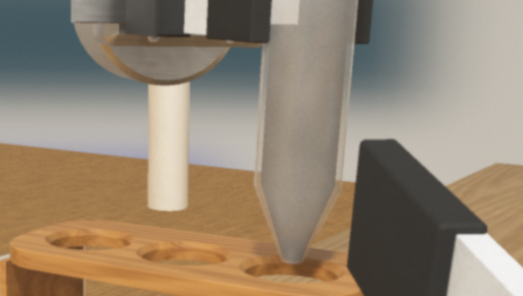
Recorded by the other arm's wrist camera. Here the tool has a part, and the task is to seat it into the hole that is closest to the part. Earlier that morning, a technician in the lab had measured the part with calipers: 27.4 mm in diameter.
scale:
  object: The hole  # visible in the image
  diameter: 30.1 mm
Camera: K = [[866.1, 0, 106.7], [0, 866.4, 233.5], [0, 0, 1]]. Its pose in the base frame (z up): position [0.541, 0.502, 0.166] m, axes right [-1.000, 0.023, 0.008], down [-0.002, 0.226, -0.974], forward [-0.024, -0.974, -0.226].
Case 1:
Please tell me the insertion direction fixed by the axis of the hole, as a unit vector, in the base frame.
[0.00, 0.00, -1.00]

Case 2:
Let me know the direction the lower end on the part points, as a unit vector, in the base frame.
[0.01, -0.02, -1.00]

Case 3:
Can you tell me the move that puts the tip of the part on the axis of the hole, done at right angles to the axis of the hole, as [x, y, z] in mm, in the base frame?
[0.0, 0.1, 0.0]

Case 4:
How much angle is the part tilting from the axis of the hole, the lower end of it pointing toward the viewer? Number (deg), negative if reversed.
-1

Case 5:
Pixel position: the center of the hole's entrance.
[291, 268]

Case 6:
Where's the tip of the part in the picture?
[291, 261]

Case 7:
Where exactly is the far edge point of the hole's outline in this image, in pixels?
[291, 257]

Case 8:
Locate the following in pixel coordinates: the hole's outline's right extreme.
[338, 271]

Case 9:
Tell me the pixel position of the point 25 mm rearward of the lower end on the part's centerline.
[297, 185]

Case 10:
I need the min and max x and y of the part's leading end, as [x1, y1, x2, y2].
[281, 258, 302, 263]

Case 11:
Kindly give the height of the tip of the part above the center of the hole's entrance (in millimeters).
2.6

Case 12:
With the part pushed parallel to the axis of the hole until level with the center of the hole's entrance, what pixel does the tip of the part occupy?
[291, 268]
